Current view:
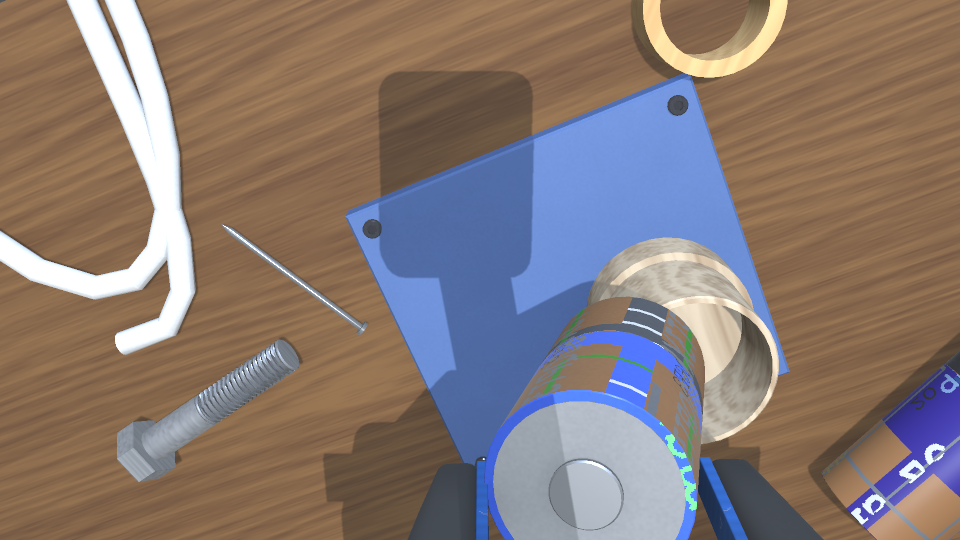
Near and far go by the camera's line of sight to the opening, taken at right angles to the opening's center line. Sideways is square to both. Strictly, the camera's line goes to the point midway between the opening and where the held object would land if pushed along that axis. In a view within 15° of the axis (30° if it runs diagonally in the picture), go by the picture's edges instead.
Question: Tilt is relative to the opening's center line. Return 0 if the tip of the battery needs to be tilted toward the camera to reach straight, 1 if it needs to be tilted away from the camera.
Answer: 0
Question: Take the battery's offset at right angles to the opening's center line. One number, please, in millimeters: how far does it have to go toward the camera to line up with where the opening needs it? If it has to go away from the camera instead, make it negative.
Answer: -10 mm
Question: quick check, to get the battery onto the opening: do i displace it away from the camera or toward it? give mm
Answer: away from the camera, 10 mm
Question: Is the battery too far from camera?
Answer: No
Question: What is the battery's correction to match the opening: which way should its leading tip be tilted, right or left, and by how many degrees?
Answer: Left, 11 degrees
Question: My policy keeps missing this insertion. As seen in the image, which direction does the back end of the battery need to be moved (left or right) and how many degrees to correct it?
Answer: Right, 11 degrees
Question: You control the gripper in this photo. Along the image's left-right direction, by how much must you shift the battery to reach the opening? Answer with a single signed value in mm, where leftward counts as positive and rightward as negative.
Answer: -13 mm
